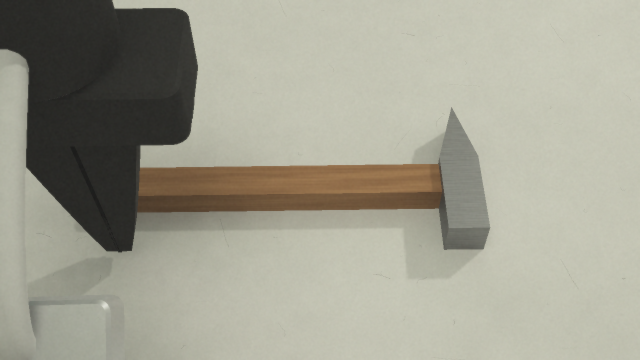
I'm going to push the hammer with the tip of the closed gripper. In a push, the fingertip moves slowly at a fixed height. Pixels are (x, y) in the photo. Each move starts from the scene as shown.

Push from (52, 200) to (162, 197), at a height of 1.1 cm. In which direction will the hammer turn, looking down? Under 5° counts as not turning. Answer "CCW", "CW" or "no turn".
no turn

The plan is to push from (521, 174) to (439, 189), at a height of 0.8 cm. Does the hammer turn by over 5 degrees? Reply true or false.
false

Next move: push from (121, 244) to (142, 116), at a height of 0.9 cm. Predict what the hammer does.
It slides, and turns clockwise by about 20° (seen from above).
